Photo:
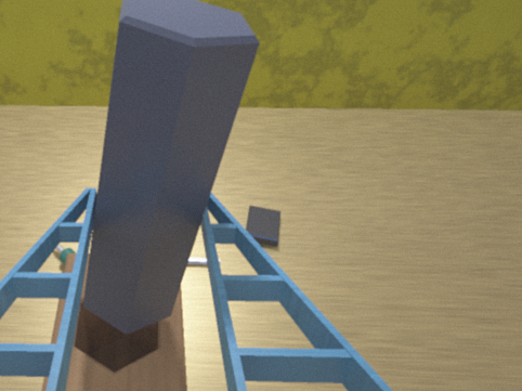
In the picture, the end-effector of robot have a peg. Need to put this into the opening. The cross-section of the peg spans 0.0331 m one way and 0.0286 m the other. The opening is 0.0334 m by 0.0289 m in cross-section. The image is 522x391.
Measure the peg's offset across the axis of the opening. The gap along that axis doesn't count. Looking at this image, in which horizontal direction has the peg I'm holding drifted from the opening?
To the right.

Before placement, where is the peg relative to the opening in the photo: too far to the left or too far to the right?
It's too far to the right.

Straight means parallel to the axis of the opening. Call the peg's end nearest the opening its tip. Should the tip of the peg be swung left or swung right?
It should be swung right.

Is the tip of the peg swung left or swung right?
It's swung left.

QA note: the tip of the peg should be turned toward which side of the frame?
Right

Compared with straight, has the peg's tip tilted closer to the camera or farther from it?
Closer to the camera.

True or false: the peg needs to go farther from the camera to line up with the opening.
False

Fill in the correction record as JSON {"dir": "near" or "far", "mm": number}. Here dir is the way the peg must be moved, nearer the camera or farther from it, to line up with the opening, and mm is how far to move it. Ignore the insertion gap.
{"dir": "near", "mm": 2.6}
